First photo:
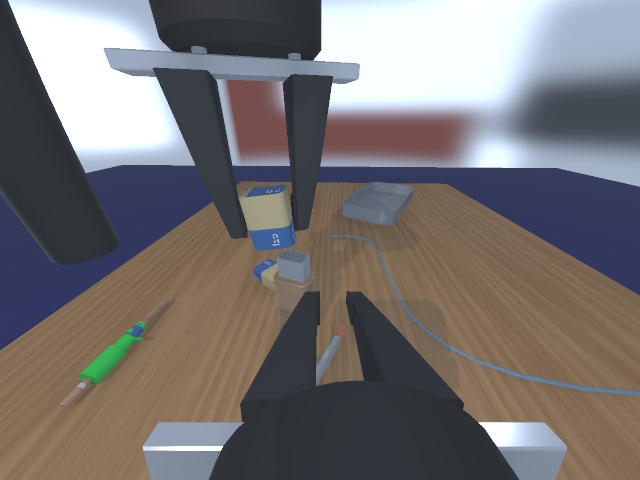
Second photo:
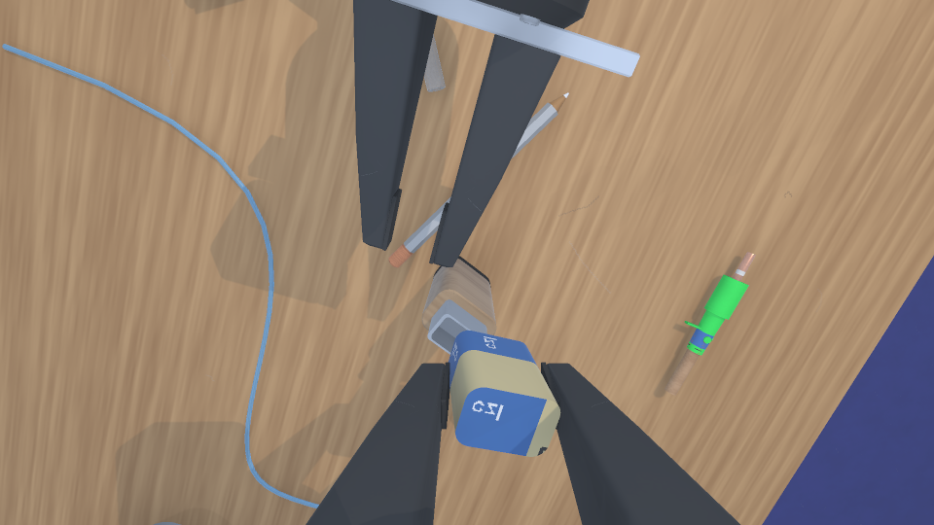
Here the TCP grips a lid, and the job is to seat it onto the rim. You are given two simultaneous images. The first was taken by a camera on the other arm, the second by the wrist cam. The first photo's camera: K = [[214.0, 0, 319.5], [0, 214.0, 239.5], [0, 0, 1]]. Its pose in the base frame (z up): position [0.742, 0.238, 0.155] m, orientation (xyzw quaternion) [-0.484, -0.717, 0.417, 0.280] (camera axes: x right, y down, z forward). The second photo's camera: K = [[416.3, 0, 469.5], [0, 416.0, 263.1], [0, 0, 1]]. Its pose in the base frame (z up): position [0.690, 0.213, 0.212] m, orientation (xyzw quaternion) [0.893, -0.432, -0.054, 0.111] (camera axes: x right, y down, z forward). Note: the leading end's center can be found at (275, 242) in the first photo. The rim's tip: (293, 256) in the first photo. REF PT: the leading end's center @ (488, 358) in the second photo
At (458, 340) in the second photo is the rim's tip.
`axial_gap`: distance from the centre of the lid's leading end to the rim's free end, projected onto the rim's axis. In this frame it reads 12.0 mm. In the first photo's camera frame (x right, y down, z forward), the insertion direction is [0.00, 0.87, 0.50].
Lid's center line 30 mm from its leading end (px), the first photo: (264, 196)
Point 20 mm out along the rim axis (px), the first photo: (291, 229)
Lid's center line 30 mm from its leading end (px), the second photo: (505, 414)
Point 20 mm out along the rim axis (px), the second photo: (456, 368)
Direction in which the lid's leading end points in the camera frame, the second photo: [-0.11, -0.26, 0.96]
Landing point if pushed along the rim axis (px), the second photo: (486, 343)
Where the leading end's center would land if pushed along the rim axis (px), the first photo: (277, 257)

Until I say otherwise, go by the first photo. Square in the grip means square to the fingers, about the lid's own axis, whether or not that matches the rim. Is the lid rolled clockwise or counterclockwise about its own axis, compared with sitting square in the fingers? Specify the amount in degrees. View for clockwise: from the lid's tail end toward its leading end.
Clockwise, 16 degrees

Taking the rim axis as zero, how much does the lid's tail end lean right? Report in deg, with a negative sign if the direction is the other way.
-7

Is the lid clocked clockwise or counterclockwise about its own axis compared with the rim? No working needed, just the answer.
Counterclockwise

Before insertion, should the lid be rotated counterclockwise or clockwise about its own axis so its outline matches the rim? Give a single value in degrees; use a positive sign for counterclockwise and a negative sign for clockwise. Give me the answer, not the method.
-22

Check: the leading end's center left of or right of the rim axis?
Left

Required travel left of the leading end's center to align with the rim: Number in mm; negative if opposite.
-10.2
